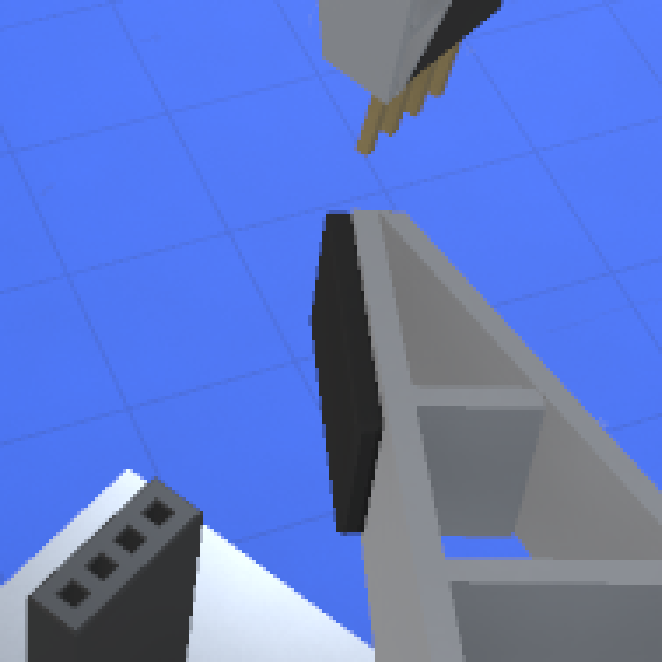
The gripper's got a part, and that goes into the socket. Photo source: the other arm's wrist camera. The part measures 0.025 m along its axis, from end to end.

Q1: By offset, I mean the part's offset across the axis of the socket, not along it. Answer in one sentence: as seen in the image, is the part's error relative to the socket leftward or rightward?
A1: Its error is rightward.
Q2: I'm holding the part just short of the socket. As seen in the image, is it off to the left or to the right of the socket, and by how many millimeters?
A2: To the right, 25.6 mm
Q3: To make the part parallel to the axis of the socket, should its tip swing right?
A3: Yes
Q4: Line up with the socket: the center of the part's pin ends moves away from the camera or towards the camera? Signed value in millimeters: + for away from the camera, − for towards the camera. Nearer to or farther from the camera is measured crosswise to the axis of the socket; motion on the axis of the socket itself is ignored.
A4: -36.7
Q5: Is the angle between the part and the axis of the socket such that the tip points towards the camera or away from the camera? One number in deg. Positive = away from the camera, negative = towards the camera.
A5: -9
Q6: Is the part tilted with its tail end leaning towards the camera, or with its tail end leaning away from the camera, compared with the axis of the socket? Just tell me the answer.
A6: Away
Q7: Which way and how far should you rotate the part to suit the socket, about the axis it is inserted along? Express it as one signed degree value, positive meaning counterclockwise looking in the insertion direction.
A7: -3°
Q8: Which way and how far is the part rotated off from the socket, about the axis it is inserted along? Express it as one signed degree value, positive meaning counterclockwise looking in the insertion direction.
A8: +3°
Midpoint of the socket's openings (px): (116, 553)
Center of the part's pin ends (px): (400, 120)
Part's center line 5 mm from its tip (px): (411, 85)
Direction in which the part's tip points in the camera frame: [-0.16, 0.66, 0.73]
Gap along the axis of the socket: 40.0 mm
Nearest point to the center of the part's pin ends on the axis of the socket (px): (128, 347)
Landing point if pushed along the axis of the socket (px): (356, 339)
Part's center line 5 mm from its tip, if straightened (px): (406, 88)
